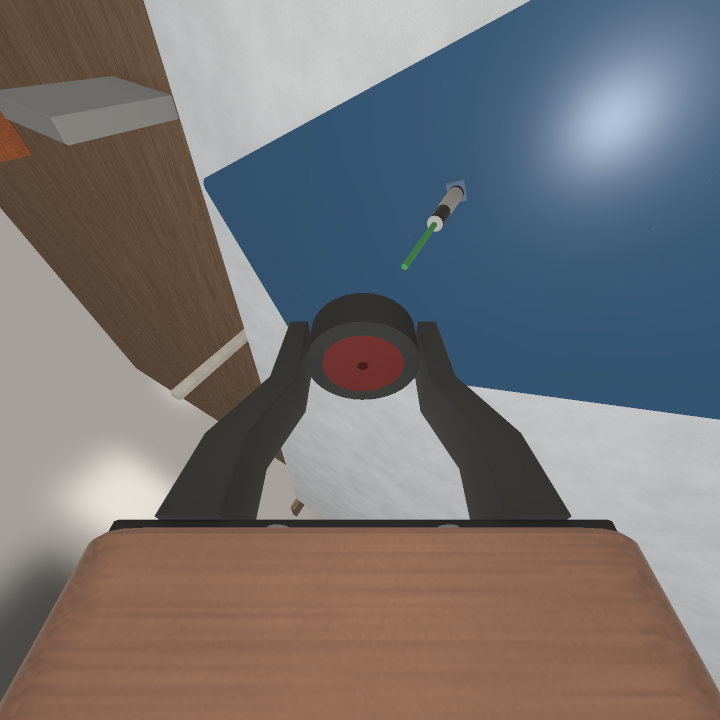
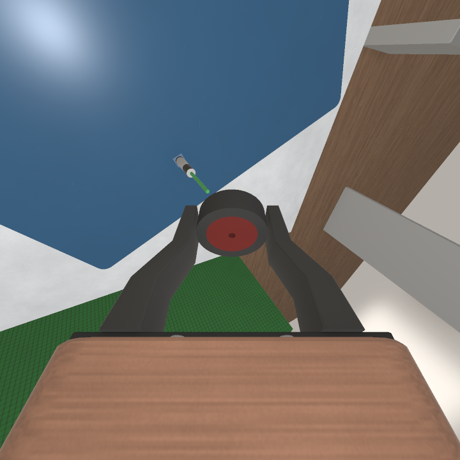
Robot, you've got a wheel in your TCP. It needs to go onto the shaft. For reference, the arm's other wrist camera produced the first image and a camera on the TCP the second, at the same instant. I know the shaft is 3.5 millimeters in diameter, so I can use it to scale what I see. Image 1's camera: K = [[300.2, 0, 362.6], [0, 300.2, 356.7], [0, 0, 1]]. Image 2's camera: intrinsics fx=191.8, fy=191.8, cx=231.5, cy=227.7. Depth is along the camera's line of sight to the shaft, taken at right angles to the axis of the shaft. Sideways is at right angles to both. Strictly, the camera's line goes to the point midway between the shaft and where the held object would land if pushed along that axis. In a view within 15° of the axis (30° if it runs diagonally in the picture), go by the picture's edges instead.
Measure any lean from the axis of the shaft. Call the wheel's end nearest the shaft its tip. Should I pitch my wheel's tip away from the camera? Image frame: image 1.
No.
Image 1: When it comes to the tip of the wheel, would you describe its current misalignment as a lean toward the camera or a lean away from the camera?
Away
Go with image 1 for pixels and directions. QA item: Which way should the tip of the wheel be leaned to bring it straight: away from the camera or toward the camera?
The tip should be leaned 19° toward the camera.
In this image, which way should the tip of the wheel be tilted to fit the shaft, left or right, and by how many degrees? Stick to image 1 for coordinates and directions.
Right, 22 degrees
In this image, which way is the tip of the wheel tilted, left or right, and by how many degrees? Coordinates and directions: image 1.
Left, 22 degrees
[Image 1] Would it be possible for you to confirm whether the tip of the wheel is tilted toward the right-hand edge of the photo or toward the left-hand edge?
It is tilted toward the left-hand edge.
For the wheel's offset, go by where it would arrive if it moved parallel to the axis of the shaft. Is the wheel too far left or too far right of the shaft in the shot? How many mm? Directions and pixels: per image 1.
Right, 2.4 mm
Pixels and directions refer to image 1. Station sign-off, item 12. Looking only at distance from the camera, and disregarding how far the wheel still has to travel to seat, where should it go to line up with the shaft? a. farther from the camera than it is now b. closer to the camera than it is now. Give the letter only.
b
